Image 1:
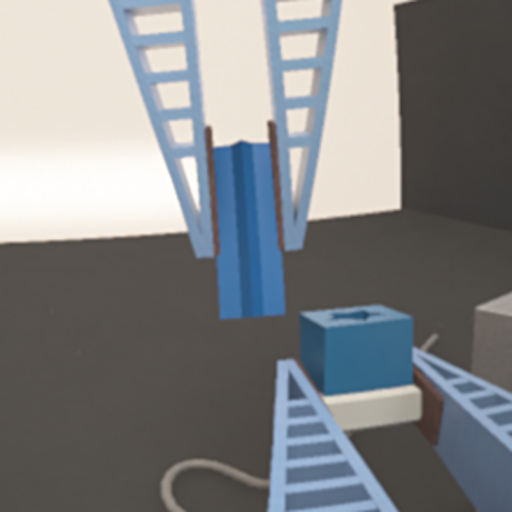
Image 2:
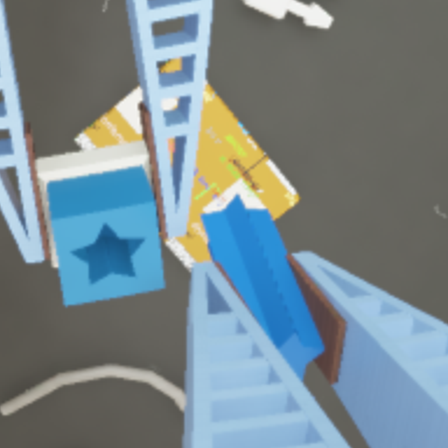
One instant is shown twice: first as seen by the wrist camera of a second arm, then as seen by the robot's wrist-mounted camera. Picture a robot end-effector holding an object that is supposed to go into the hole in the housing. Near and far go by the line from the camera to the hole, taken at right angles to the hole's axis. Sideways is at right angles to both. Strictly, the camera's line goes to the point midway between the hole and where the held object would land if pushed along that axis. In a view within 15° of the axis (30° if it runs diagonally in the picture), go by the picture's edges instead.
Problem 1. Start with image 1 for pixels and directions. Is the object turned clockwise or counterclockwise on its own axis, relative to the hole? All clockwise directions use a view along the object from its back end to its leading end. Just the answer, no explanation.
clockwise
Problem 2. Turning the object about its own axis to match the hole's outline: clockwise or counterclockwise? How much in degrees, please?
counterclockwise, 11 degrees
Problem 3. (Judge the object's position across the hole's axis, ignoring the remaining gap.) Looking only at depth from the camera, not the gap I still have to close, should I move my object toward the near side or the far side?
Toward the far side.
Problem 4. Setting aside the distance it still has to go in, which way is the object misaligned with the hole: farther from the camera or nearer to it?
Nearer
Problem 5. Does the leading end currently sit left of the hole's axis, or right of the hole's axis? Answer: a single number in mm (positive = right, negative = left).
-22
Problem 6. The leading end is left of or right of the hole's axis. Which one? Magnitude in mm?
left, 22 mm
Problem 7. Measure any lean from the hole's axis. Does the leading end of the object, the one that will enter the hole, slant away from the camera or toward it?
toward
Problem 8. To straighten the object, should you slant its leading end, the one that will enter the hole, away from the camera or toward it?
away
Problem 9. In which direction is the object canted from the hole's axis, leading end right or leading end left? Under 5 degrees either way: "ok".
ok
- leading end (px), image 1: [252, 316]
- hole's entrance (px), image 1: [354, 315]
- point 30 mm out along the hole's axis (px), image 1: [350, 182]
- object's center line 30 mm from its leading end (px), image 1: [244, 178]
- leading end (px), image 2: [232, 220]
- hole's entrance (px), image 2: [109, 255]
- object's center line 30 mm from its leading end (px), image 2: [274, 331]
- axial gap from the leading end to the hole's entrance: 2 mm
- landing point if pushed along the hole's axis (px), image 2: [229, 214]
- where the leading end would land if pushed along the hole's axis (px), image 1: [252, 327]
